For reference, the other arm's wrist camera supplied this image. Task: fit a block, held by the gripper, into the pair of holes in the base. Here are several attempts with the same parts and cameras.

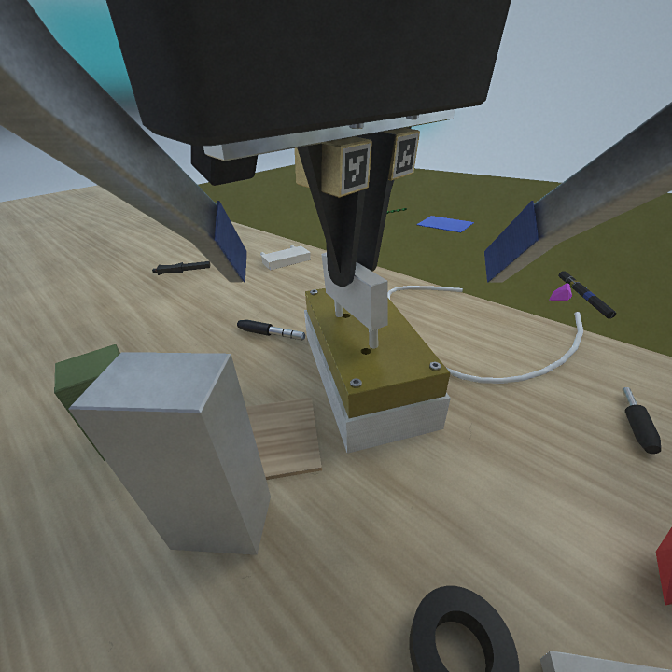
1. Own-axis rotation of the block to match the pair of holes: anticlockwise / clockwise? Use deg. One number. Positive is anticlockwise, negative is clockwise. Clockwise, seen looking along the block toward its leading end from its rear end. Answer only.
-13

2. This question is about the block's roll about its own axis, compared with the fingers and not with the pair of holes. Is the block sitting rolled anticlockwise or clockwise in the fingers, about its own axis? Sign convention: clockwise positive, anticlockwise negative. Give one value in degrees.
+18

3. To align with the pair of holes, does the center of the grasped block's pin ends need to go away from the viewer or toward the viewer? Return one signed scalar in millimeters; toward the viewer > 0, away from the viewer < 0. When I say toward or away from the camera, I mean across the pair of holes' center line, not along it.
-0.2

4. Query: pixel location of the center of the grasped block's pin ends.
(355, 330)

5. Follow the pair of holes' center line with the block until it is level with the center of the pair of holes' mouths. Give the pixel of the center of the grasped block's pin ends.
(355, 332)

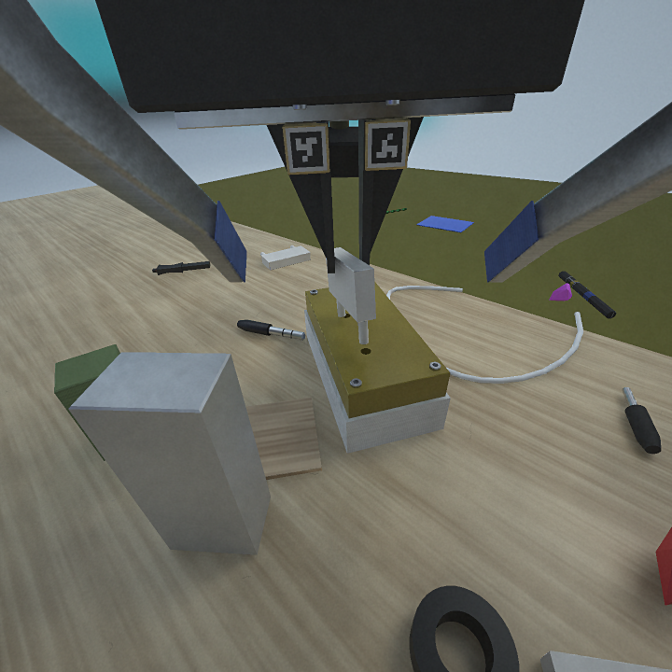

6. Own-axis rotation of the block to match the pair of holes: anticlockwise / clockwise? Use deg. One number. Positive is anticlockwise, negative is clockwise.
-2

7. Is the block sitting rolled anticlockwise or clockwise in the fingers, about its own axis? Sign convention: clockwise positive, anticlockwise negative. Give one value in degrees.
-15

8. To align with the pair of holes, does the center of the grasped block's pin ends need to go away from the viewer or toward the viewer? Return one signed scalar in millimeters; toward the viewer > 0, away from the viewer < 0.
-4.7

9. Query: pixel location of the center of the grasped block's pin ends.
(351, 328)

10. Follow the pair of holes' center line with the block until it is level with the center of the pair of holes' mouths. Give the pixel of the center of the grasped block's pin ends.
(352, 336)

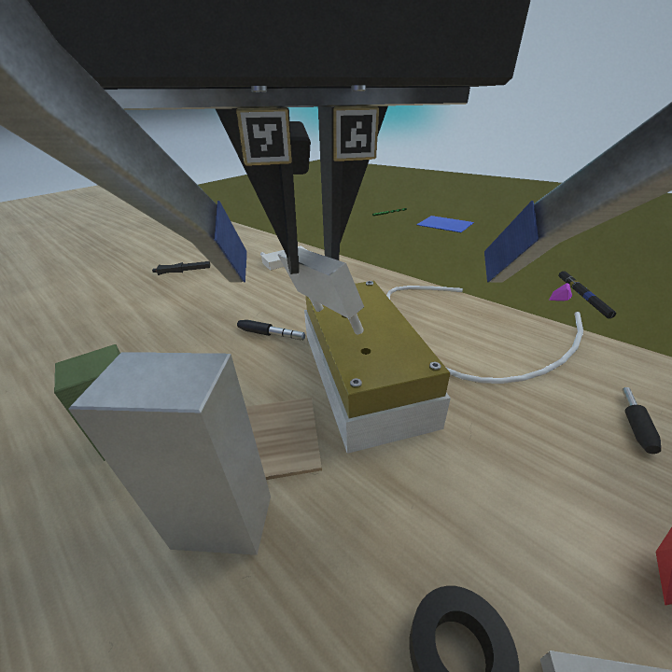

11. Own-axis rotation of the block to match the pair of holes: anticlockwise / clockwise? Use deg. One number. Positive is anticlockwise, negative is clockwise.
-21

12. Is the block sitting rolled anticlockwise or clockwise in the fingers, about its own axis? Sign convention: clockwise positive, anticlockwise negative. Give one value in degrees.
-21

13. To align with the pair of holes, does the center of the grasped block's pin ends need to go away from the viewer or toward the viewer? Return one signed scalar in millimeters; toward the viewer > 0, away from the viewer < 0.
-6.1

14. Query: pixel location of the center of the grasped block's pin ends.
(338, 320)

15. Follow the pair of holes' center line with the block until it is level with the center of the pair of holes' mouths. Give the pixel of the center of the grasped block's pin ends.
(339, 338)

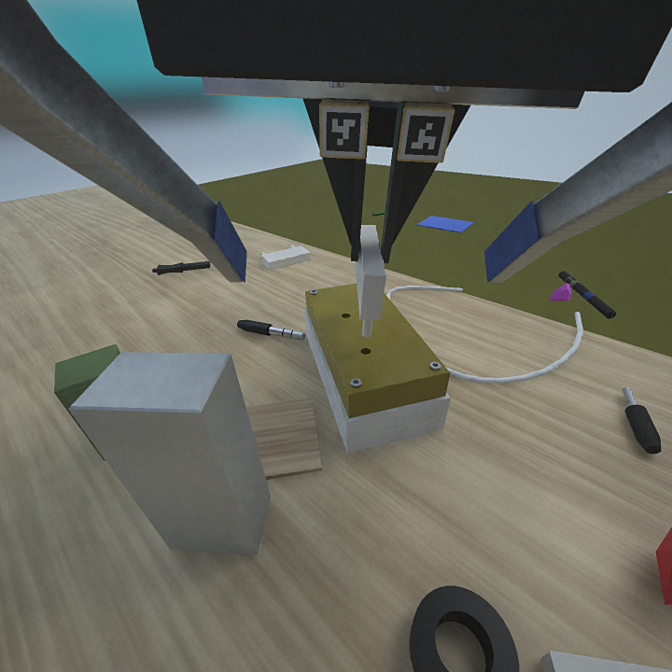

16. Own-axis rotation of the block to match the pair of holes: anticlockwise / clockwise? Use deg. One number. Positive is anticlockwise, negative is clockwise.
+15

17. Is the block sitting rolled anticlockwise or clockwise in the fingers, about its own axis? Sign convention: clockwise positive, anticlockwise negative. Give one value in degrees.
-5

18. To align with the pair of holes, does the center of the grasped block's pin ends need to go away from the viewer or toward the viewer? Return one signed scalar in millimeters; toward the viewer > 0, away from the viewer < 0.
+1.4

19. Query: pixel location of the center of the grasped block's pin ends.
(363, 312)

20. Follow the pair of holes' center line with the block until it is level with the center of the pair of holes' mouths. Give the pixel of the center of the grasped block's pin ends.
(363, 330)

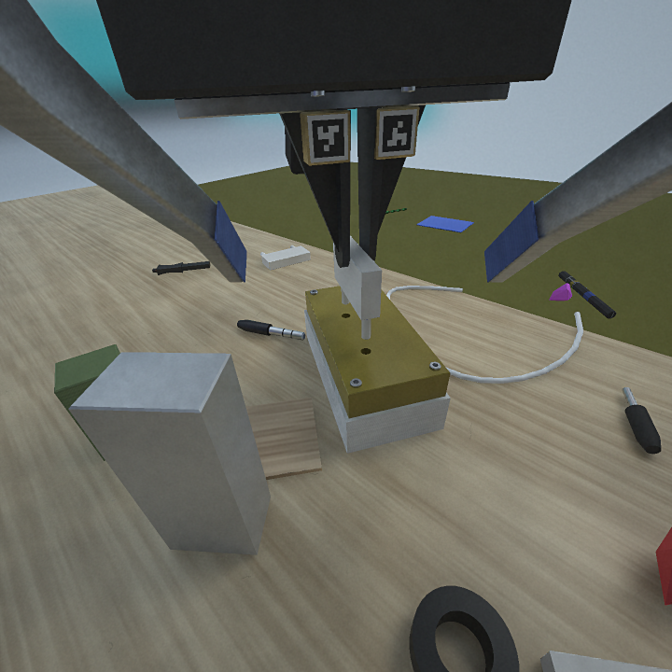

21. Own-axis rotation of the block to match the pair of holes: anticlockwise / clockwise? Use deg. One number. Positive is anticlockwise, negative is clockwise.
0

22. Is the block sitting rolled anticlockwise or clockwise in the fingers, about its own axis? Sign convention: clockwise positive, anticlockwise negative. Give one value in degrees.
0

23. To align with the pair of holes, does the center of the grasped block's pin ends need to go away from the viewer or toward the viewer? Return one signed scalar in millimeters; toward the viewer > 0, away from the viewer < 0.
0.0

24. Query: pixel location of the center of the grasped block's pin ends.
(355, 319)

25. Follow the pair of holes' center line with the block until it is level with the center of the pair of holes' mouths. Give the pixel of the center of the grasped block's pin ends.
(355, 332)

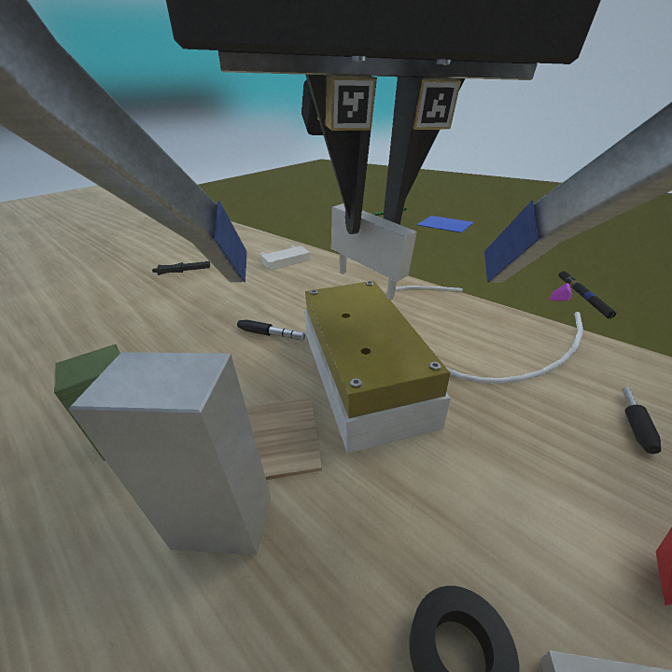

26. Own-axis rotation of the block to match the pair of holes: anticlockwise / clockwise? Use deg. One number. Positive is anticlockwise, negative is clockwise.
-29

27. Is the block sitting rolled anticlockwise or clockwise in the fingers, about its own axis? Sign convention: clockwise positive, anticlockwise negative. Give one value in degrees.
-29

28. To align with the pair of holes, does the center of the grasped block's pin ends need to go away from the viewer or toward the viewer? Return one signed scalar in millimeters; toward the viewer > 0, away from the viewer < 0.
+21.3

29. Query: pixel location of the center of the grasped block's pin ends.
(364, 284)

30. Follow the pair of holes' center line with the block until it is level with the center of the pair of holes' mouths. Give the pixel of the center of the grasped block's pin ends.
(364, 312)

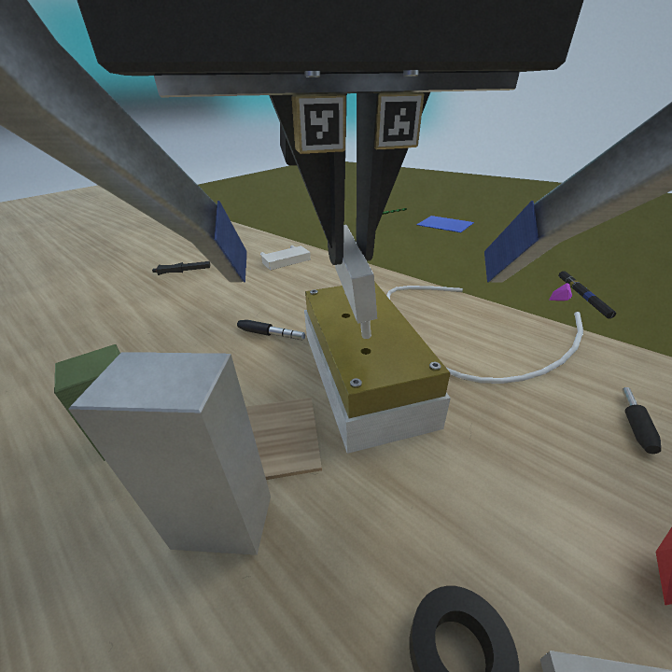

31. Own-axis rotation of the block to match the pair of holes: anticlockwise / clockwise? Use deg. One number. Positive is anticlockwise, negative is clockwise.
+4

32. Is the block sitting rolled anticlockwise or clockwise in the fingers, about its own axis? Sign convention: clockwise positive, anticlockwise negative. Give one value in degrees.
+3

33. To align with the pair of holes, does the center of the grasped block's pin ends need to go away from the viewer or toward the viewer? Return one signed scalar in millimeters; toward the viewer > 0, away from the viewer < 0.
-3.4

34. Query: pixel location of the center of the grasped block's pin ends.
(357, 314)

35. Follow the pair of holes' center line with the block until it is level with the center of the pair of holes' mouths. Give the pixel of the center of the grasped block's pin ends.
(357, 335)

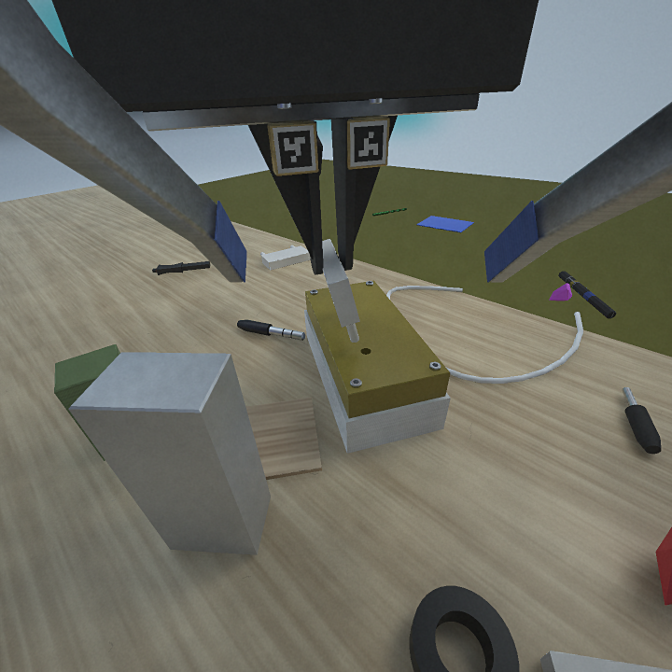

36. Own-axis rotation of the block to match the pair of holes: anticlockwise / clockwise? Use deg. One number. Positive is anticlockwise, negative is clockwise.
+5

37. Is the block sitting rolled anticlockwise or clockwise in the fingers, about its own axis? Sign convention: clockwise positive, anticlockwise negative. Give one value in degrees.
+5

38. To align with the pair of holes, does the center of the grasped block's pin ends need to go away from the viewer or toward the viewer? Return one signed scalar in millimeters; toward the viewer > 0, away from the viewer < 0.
+1.4

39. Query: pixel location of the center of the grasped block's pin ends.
(348, 321)

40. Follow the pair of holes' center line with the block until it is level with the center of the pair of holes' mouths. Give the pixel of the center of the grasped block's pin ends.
(348, 330)
